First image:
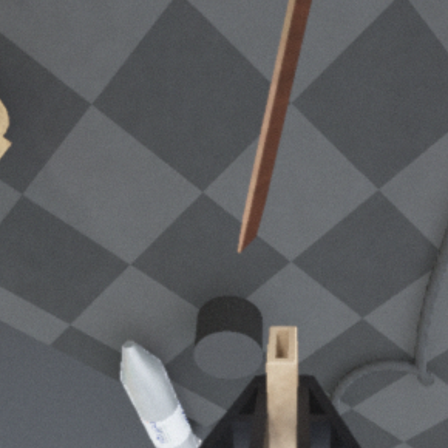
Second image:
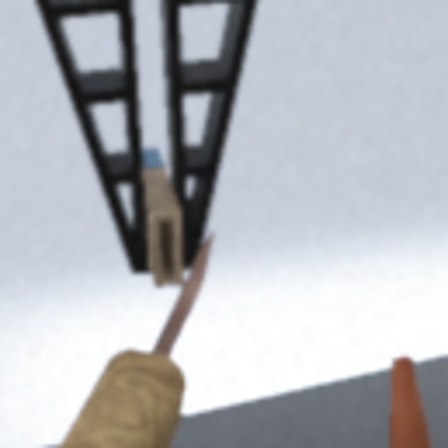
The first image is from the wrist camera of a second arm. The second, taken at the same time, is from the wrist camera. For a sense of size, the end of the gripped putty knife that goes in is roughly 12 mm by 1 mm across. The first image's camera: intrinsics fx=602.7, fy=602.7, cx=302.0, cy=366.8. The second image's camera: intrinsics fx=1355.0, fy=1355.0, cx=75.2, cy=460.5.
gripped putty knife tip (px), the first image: (247, 244)
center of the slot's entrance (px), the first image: (282, 343)
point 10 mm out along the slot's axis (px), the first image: (281, 307)
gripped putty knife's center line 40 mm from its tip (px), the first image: (292, 38)
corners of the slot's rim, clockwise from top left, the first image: (277, 329), (289, 329), (288, 358), (275, 358)
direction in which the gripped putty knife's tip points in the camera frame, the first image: [-0.25, 0.82, 0.52]
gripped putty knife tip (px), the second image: (208, 256)
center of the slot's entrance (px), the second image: (167, 250)
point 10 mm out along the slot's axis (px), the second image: (170, 263)
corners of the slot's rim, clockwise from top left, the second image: (158, 221), (172, 220), (175, 278), (162, 280)
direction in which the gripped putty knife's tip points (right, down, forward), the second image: [0.23, -0.44, 0.87]
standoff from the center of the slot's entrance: 0.0282 m
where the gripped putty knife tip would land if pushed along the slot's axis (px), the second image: (195, 220)
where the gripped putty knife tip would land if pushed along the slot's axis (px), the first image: (253, 357)

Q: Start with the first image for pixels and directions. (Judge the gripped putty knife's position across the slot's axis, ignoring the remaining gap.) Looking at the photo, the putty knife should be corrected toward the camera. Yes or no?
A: No

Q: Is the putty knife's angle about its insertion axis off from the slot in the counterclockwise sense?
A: No.

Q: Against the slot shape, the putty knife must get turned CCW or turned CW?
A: CCW

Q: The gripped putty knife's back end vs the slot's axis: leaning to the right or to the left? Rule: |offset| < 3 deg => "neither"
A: right

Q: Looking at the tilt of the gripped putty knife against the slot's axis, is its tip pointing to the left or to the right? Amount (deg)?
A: left, 14 deg

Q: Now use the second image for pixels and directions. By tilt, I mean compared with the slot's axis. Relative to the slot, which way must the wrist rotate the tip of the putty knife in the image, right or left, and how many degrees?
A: Left, 14 degrees

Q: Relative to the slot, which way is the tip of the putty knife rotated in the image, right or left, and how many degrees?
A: Right, 14 degrees
